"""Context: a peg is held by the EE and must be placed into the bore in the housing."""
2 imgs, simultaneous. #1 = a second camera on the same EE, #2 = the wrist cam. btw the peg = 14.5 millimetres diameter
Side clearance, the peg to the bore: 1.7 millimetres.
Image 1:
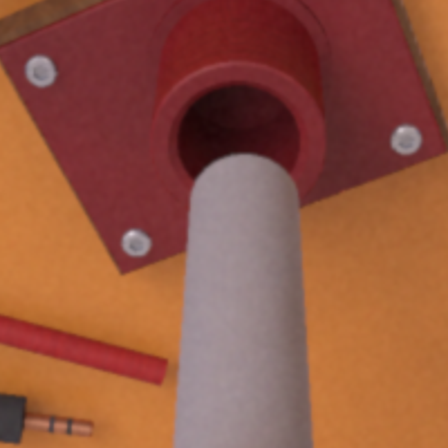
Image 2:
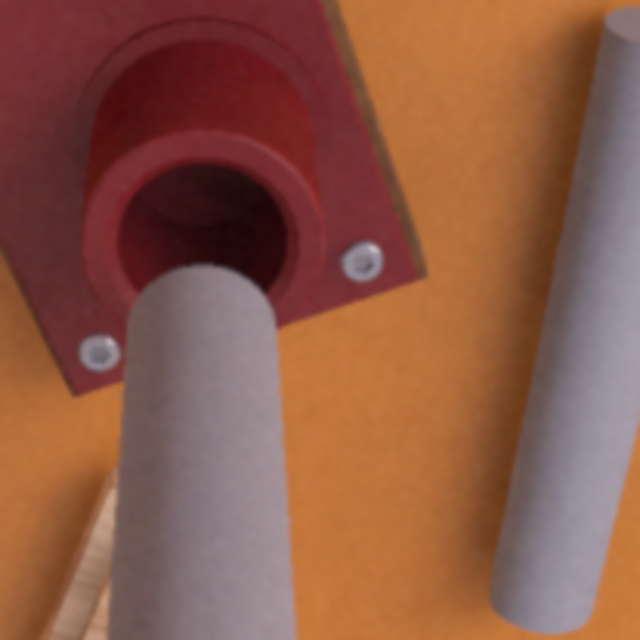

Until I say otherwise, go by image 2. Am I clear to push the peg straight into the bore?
Yes. It's lined up and straight, so guide it straight in.
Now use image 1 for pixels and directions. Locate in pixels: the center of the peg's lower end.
[244, 203]
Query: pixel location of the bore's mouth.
[238, 147]
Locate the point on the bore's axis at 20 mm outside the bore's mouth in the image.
[237, 216]
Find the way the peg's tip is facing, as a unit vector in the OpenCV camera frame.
[0.00, -0.62, 0.79]
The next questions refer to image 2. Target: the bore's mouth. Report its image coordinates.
[202, 248]
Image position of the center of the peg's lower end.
[201, 333]
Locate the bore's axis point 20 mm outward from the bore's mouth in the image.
[202, 342]
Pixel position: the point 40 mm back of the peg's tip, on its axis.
[201, 575]
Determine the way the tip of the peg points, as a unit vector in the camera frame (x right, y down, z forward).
[0.00, -0.62, 0.79]
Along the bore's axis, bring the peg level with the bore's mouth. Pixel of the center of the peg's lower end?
[201, 256]
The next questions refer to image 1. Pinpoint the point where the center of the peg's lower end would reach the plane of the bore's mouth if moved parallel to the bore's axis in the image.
[245, 147]
